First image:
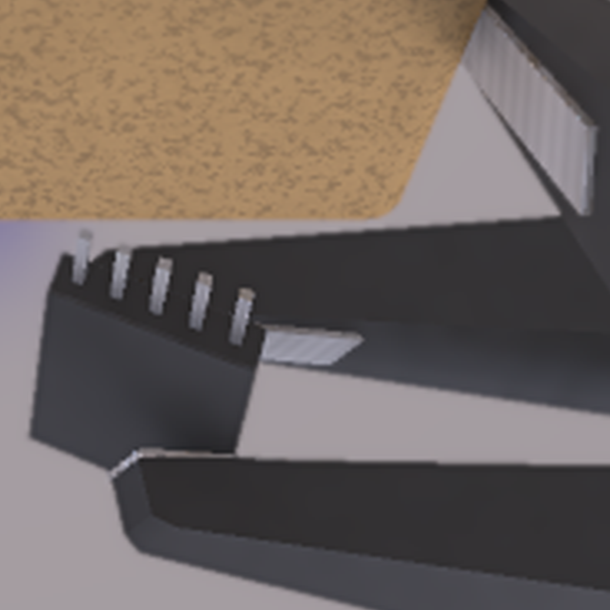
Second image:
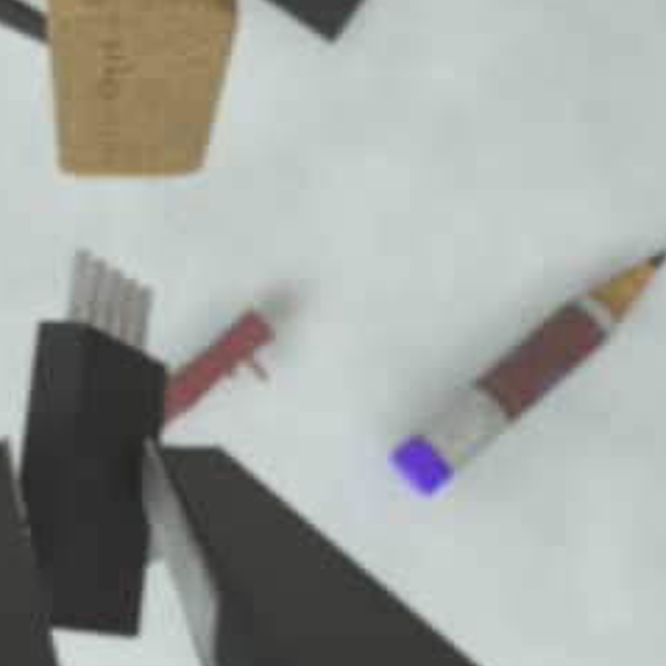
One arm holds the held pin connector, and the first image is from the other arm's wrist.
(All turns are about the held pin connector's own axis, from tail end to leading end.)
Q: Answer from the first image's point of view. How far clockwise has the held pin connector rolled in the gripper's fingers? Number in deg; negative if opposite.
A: 32

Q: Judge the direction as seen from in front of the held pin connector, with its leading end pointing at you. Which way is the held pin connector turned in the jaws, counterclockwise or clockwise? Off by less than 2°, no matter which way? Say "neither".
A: Clockwise

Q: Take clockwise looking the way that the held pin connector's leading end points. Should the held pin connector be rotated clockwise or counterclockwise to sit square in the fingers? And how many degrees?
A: Clockwise, 32°
